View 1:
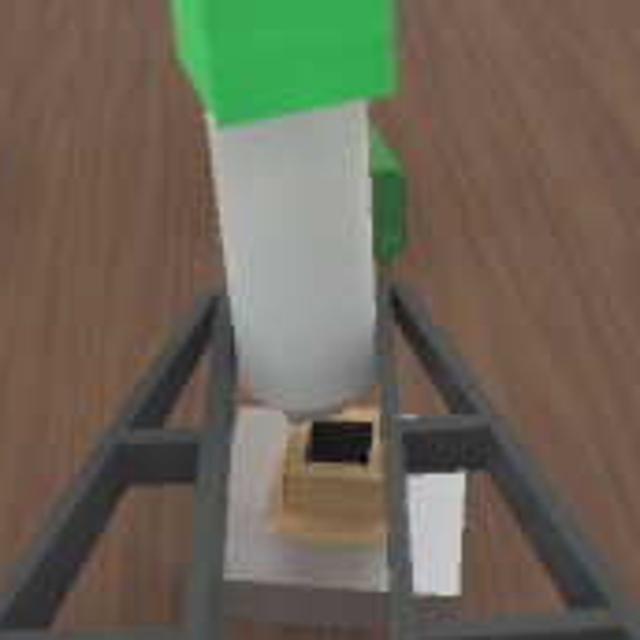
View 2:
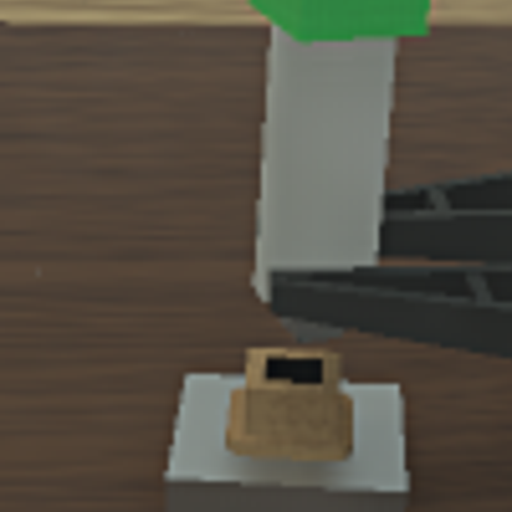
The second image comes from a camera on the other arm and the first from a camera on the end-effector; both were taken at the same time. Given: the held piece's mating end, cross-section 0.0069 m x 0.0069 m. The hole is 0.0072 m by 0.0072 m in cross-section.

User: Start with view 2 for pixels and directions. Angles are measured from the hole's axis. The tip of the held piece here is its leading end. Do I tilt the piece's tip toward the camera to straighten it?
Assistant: Yes.
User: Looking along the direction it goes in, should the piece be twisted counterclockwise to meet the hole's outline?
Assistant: No.
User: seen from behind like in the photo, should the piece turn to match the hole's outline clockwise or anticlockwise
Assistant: clockwise
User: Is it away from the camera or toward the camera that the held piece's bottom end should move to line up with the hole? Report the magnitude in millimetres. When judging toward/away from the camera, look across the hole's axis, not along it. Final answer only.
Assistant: away, 2.7 mm
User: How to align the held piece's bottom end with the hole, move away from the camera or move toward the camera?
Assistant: away
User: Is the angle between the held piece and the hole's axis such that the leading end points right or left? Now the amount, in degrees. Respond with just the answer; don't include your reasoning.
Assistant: left, 1°
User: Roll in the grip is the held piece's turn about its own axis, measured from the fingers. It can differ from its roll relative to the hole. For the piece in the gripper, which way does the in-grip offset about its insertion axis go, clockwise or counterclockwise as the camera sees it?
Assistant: counterclockwise
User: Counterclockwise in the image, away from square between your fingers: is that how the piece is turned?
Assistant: Yes
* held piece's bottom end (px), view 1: (311, 404)
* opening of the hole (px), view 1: (339, 441)
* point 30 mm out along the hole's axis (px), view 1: (334, 215)
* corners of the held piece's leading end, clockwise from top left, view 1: (280, 395), (327, 383), (342, 414), (294, 426)
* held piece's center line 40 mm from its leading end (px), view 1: (281, 69)
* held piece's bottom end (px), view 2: (310, 330)
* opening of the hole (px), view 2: (293, 370)
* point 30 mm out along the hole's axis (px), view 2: (307, 142)
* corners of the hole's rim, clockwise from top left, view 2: (266, 355), (322, 359), (322, 384), (263, 381)
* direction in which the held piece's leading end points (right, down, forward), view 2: [-0.07, 0.97, 0.22]
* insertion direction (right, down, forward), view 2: [-0.05, 0.98, 0.19]
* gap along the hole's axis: 6.8 mm
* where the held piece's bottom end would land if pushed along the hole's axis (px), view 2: (307, 380)
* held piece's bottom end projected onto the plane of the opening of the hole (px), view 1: (313, 450)
